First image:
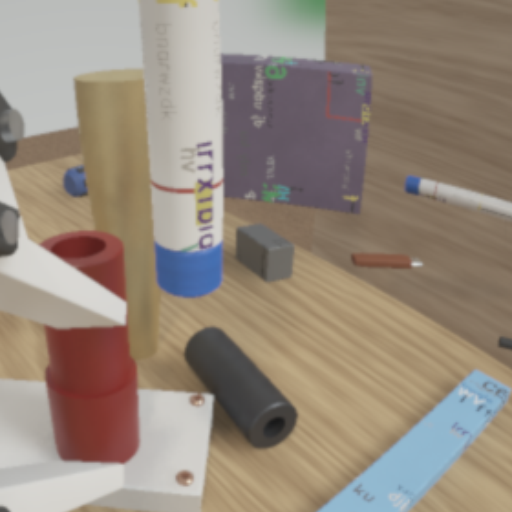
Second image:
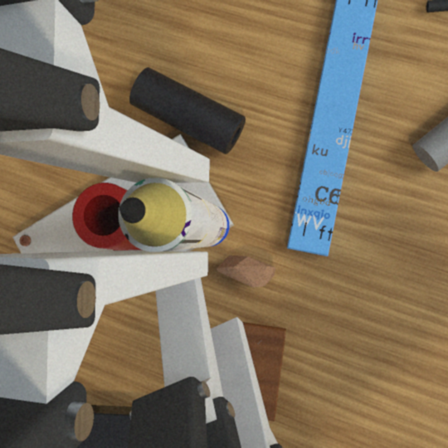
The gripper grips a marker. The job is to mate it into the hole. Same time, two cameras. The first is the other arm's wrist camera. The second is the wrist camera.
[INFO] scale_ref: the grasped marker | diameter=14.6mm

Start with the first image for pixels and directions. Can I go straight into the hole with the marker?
No. Tilt the marker's back end 3° to the far side, pivoting on its leading end. Move the marker 26.4 mm left and 29.0 mm to the far side. Then guide it straight in.
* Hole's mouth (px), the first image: (78, 246)
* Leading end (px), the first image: (189, 283)
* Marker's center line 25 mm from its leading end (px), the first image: (186, 178)
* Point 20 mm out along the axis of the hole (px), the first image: (71, 176)
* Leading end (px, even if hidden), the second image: (208, 225)
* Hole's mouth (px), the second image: (103, 215)
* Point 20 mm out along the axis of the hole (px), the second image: (85, 210)
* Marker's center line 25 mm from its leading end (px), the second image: (199, 223)
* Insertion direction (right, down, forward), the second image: [0.17, 0.07, 0.98]
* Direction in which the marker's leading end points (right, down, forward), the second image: [0.16, 0.02, 0.99]
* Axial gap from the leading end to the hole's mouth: 2.3 mm
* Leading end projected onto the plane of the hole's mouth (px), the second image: (209, 226)
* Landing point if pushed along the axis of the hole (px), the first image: (189, 292)
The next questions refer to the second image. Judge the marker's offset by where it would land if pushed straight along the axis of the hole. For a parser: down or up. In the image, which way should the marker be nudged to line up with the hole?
up
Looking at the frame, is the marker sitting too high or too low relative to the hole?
Too low
